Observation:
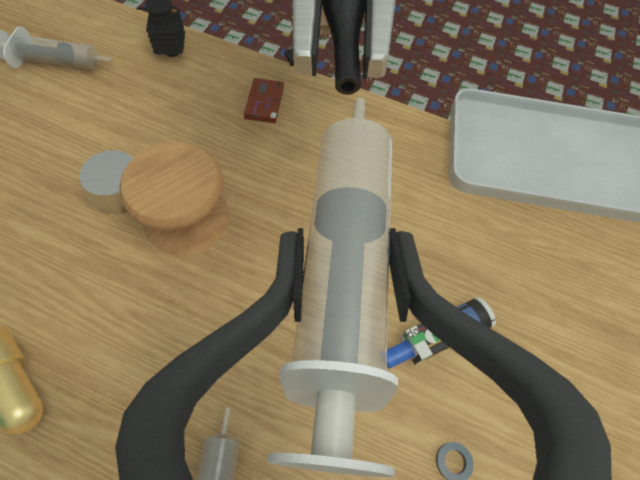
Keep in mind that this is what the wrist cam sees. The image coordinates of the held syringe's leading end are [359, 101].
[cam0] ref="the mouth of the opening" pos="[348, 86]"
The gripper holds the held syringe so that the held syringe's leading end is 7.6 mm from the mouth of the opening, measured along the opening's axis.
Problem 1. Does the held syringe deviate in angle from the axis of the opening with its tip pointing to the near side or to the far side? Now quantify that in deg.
9° to the far side

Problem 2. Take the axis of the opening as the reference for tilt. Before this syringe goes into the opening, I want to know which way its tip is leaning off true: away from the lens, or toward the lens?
Away from the lens

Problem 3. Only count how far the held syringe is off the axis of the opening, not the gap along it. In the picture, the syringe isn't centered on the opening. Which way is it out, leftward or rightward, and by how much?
Rightward, 3.6 mm

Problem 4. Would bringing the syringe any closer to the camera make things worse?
Yes

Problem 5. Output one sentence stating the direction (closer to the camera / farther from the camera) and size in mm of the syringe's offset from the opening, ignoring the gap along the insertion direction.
The syringe is 1.0 mm closer to the camera.

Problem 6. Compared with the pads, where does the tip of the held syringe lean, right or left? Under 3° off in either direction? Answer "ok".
Right

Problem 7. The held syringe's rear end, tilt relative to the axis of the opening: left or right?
Left

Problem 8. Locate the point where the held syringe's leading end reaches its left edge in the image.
[354, 101]

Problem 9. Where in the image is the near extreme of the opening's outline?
[347, 81]

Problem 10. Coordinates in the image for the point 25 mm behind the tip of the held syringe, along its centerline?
[355, 159]

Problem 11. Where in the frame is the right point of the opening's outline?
[355, 86]

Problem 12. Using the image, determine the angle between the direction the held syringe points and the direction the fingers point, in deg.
22

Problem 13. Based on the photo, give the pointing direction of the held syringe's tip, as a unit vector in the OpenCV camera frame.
[0.10, -0.86, 0.50]

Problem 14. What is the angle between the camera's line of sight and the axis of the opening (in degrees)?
48

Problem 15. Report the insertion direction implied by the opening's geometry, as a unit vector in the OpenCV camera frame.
[-0.01, -0.92, 0.38]

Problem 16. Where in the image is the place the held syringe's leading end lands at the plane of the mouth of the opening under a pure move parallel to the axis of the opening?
[358, 83]

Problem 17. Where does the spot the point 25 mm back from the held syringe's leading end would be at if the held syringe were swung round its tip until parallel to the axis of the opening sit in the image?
[363, 166]

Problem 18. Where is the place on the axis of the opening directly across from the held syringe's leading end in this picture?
[348, 104]
